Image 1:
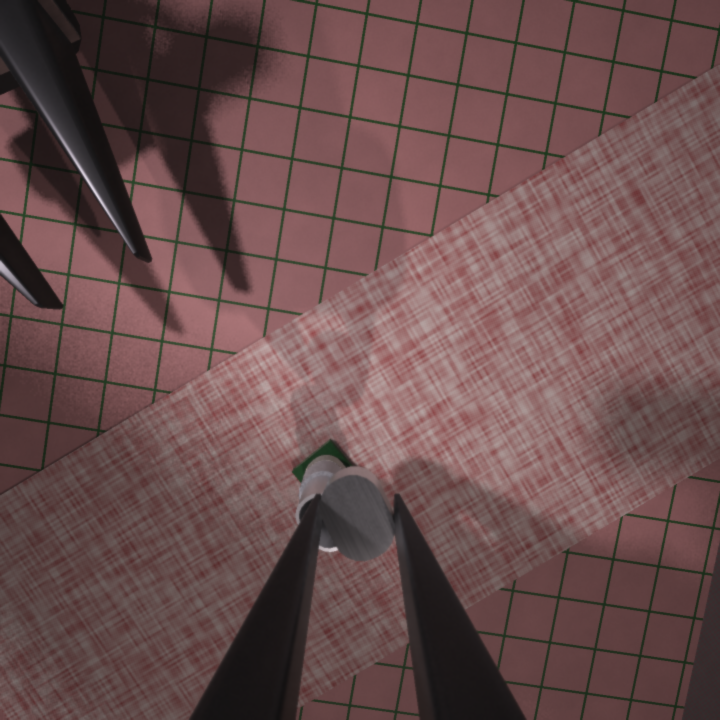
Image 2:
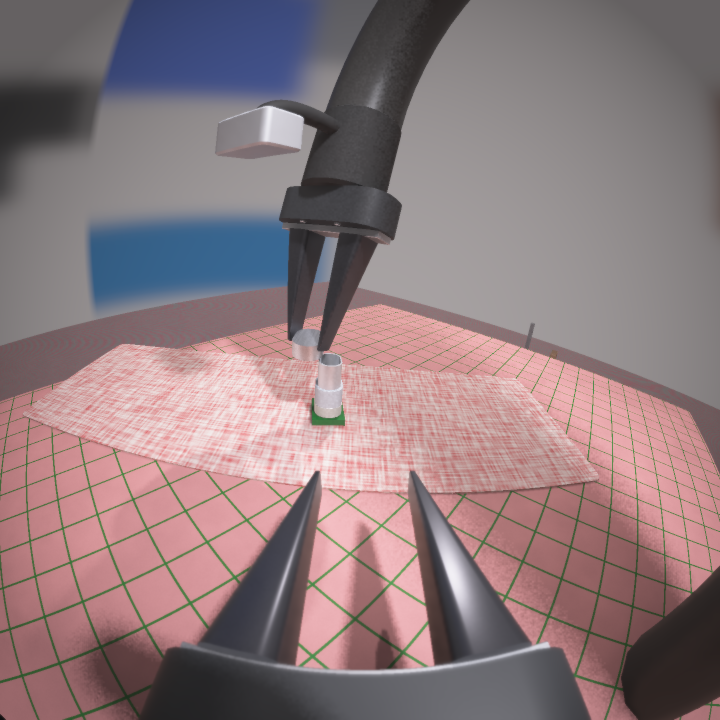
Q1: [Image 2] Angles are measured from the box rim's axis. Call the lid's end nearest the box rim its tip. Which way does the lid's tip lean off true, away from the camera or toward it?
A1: Away
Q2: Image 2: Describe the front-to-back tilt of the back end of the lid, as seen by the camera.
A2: Leaning toward the camera
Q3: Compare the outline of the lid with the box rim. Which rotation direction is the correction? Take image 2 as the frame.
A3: Counterclockwise
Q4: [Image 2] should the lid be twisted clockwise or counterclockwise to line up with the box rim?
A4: counterclockwise
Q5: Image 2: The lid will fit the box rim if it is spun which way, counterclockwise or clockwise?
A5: counterclockwise
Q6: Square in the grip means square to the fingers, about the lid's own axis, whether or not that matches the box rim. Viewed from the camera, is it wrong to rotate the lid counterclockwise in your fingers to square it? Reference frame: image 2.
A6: Yes
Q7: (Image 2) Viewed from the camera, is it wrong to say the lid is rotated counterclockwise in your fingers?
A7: No
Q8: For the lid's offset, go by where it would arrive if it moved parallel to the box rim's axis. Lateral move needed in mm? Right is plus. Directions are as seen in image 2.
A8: 19.1 mm
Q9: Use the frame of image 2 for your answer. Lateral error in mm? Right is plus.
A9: -19.1 mm
